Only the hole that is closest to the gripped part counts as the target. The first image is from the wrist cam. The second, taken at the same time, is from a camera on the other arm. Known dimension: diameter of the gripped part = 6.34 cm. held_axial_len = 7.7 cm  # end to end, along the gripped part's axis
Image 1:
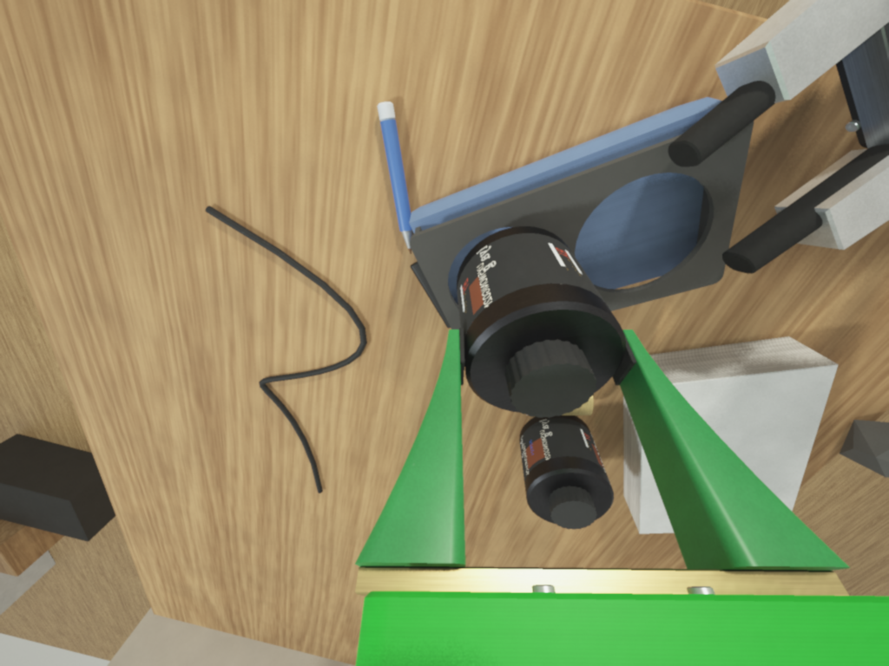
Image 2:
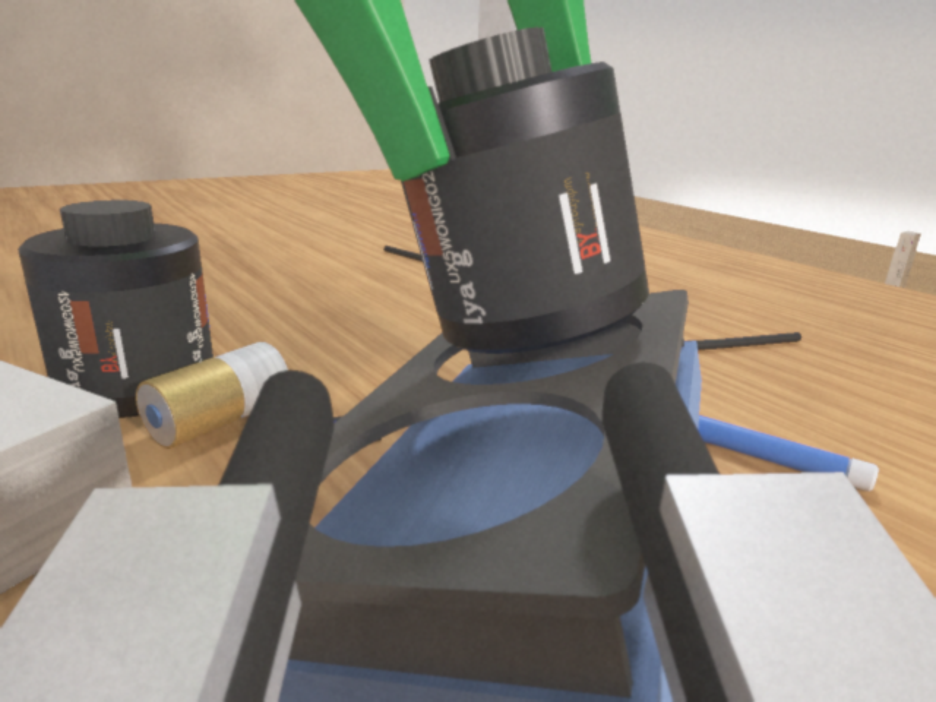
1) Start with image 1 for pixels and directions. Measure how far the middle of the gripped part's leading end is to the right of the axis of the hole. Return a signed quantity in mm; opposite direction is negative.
4.8
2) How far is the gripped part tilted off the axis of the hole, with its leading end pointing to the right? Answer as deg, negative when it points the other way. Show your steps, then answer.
Leading end at (514, 280)
50 mm back along its center line: (535, 342)
If it were straight, that would be at (530, 344)
The difference has a component of 5.0 px to the right
At about 2.38 px/mm, that's 5.0 / 2.38 = 2.1 mm
Its back end leans asin(2.1 / 50) = 2° that way, so its leading end points to the left
So: -2
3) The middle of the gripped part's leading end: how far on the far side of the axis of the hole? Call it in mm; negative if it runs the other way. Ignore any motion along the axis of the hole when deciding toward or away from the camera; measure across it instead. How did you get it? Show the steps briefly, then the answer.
Image 1: leading end at (514, 280), hole at (505, 282)
Image 2: leading end at (544, 314), hole at (535, 342)
Let g be the gap along the axis, d the offset away from image 1's camera, and s the offset to the right in image 1
s ≈ 4.8 mm
In image 1 it looks 0.2 mm out along the axis: 0.57 g + 0.82 d - 0.02 s = 0.2
In image 2 it looks 7.7 mm out along the axis: 0.96 g + 0.11 d - 0.27 s = 7.7
Solving: g = 10.1 mm, d = -6.7 mm
So: -6.7
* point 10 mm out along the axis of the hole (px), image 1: (507, 292)
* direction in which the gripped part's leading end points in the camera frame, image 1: [-0.03, -0.66, 0.75]
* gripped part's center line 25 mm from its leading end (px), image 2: (527, 235)
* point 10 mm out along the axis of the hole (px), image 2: (528, 312)
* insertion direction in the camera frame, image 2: [0.23, 0.93, 0.28]
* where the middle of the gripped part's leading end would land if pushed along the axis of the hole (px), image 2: (550, 345)
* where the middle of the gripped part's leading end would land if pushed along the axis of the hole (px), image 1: (511, 270)
